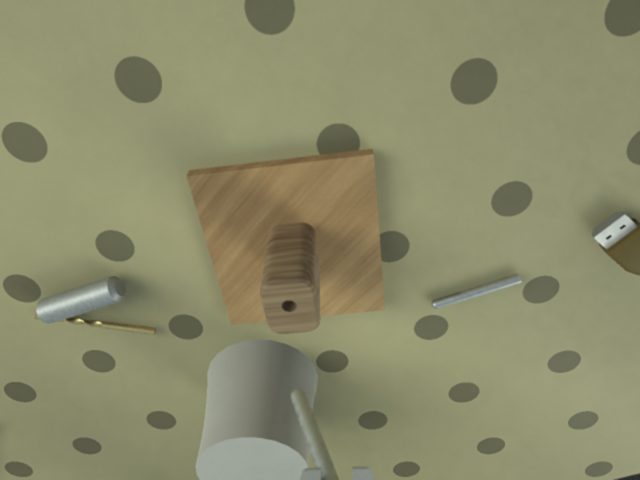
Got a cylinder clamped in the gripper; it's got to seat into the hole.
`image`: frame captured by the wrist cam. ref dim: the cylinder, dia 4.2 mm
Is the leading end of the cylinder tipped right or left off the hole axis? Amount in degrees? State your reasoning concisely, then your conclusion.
Leading end at (296, 390)
20 mm back along its center line: (319, 451)
If it were straight, that would be at (293, 455)
The difference has a component of 25.5 px right
At about 4.05 px/mm, that's 25.5 / 4.05 = 6.3 mm
Its back end leans asin(6.3 / 20) = 18° that way, so its leading end points left
Final answer: 18 deg left
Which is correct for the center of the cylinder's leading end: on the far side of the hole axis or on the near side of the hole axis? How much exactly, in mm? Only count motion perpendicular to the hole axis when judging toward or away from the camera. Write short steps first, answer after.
Leading end at (296, 390), hole at (289, 306)
Gap along the axis ≈ 38.3 mm
Pushed straight in, it lands at (300, 300)
Its miss has a component of 6.4 px to the near side
Scale that way ≈ 2.22 px/mm
Offset = 6.4 / 2.22 = 2.9 mm
Final answer: 2.9 mm to the near side
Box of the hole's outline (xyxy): [281, 300, 296, 311]
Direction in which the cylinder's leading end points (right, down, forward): [-0.32, -0.52, 0.79]
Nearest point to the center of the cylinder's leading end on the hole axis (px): (282, 396)
